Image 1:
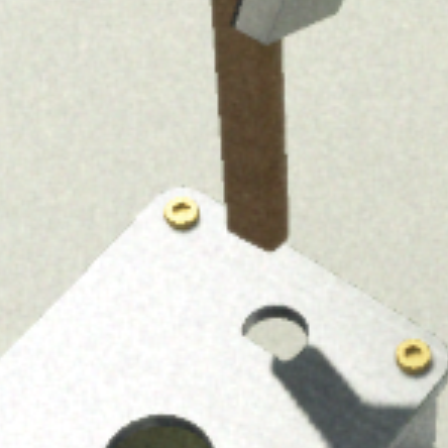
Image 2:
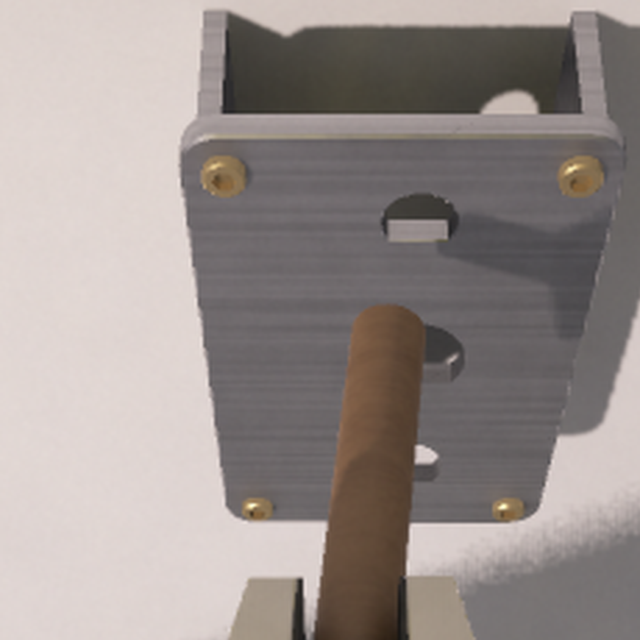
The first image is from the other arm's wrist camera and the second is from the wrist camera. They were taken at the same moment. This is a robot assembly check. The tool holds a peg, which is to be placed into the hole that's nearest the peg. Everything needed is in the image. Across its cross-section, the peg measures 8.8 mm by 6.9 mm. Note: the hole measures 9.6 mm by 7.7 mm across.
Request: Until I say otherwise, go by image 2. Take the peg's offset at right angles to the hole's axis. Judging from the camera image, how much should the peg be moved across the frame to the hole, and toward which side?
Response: 4 mm toward the right

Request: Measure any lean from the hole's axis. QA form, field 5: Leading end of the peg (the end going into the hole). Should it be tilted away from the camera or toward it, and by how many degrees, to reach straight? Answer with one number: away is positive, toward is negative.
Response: -7°

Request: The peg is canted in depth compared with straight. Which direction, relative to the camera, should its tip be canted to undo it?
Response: Toward the camera

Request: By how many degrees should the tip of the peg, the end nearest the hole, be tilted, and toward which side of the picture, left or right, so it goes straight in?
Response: 5° to the left

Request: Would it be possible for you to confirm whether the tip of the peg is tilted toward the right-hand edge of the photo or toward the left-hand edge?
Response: It is tilted toward the right-hand edge.

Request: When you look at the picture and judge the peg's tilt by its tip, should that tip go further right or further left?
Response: The tip should go further left.

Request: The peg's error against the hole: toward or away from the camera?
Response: Toward
